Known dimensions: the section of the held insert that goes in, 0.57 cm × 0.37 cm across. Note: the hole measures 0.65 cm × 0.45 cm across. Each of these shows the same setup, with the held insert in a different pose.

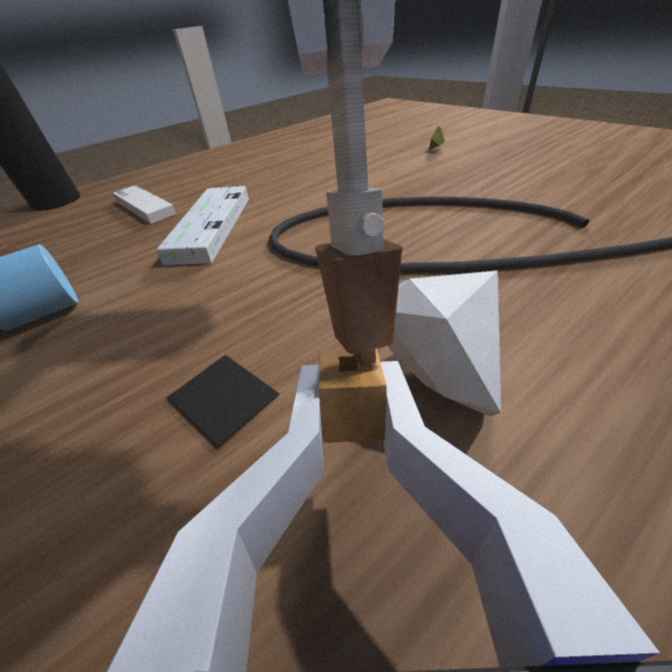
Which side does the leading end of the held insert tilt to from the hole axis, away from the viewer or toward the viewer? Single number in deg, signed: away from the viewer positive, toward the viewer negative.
0
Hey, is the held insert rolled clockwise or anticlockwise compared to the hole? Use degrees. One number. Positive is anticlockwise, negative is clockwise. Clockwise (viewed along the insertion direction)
18
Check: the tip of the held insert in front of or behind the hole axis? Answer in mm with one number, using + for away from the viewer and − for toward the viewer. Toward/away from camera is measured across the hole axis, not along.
1
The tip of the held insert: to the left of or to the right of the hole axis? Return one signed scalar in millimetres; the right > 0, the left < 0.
4
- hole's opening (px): (348, 363)
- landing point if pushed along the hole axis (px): (364, 360)

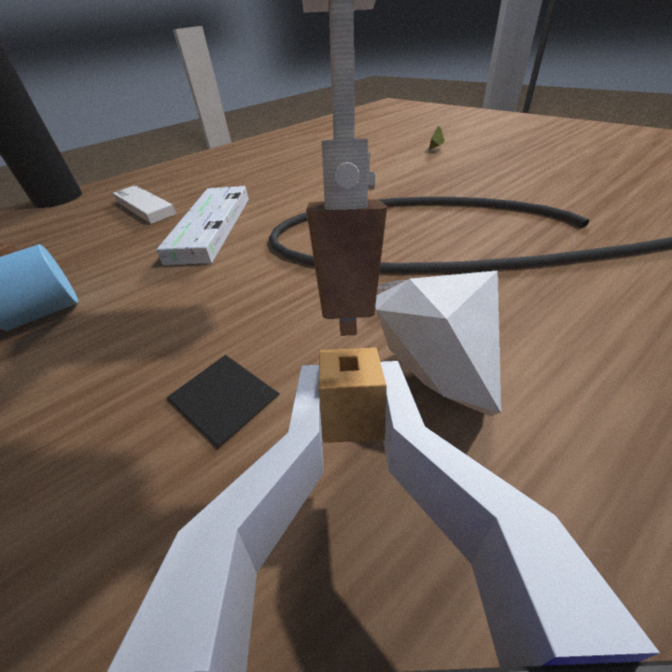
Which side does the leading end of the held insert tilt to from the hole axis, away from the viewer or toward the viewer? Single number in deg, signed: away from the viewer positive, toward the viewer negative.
0
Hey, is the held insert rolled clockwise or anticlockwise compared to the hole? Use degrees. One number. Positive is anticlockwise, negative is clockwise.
0
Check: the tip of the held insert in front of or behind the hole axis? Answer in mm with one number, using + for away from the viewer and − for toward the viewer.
0
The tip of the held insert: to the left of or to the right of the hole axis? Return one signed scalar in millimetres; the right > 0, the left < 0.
0
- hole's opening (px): (348, 363)
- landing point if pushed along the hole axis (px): (348, 363)

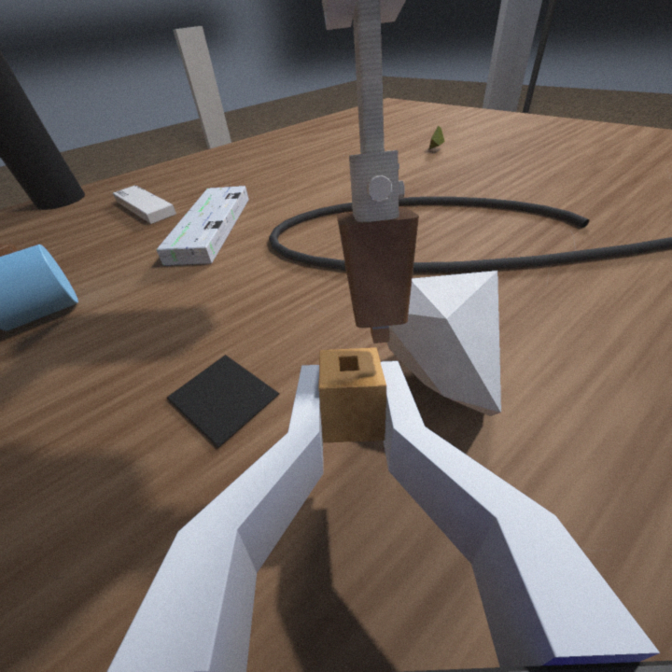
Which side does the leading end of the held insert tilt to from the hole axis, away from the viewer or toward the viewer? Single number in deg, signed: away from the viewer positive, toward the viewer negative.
0
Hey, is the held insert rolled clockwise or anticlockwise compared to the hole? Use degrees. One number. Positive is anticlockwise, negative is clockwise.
0
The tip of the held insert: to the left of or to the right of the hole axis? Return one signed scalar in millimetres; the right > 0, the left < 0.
7
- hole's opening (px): (348, 363)
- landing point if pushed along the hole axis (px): (379, 362)

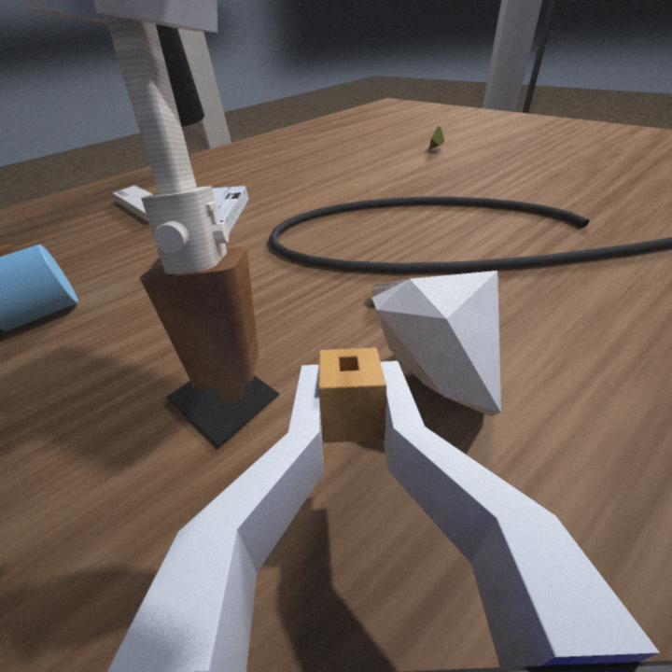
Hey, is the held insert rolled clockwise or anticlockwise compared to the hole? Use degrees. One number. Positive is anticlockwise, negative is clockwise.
2
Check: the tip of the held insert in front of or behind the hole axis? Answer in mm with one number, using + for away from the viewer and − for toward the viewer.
-11
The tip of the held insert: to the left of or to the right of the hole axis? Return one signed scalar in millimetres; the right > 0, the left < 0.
-26
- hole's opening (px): (348, 363)
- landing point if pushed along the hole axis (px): (236, 403)

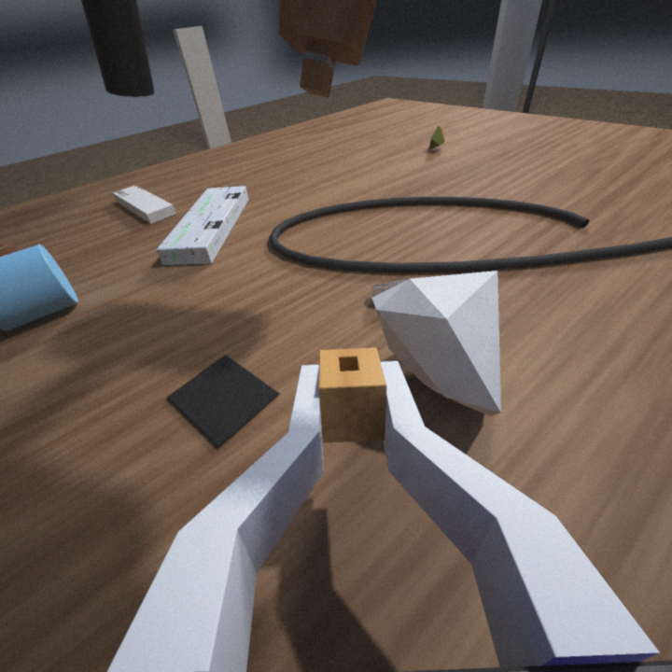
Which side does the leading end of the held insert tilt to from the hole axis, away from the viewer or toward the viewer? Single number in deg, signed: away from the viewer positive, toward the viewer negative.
1
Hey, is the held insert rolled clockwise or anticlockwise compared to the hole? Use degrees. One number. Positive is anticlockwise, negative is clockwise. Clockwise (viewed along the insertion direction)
-13
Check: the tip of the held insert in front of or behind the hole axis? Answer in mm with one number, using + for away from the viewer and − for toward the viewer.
-4
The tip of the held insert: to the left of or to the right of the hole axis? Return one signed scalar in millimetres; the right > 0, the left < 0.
-5
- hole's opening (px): (348, 363)
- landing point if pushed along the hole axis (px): (329, 372)
